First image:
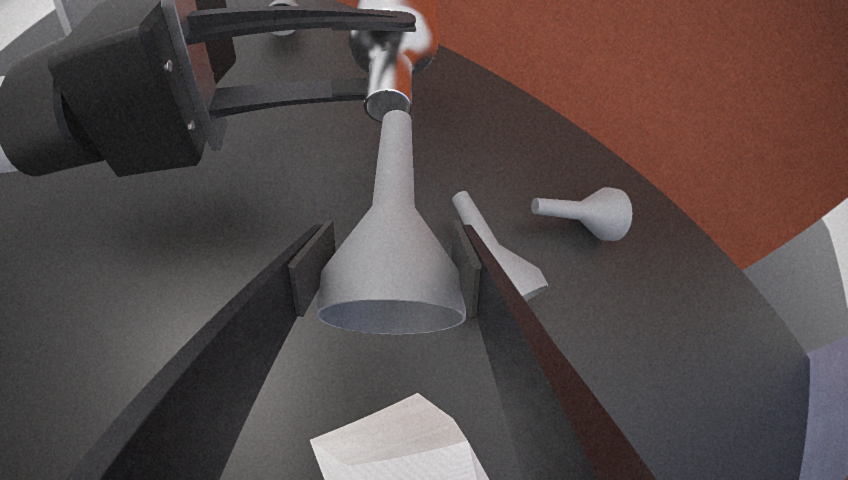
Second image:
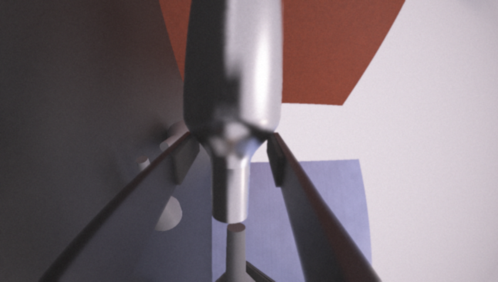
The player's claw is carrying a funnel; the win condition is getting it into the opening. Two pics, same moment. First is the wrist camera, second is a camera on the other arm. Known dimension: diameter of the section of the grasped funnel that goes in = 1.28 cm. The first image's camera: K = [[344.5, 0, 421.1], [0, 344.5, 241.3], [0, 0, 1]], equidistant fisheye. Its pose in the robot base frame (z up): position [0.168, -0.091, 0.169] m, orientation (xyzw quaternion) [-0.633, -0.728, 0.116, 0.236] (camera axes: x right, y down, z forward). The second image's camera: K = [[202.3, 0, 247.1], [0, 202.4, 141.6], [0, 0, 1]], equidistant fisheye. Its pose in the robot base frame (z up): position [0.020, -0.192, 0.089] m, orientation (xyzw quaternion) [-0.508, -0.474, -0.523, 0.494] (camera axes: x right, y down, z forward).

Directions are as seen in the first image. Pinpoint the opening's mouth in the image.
[387, 107]
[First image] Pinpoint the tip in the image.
[397, 120]
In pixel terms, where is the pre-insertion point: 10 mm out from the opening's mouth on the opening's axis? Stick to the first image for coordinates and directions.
[385, 125]
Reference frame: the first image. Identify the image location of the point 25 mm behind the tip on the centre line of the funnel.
[394, 174]
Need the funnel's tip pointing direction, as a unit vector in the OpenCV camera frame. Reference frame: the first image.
[-0.01, -0.90, 0.44]
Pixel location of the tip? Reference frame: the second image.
[236, 227]
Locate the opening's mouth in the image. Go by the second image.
[229, 214]
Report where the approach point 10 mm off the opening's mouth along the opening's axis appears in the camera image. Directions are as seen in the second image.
[229, 230]
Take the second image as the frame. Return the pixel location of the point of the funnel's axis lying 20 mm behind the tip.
[235, 253]
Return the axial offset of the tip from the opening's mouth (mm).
10.2 mm
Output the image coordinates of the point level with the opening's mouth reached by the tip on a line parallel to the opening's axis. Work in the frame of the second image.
[236, 211]
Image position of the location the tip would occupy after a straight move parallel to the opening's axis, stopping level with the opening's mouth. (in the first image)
[398, 102]
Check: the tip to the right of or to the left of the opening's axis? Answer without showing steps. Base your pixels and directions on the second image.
Right
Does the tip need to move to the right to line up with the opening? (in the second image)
No
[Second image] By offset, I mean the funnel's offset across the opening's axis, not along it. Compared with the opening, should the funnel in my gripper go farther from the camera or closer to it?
It should go closer to the camera.
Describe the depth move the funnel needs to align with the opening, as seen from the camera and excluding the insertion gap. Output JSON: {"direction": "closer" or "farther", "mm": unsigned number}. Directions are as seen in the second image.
{"direction": "closer", "mm": 3.6}
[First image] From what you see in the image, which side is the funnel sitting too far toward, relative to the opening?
The right
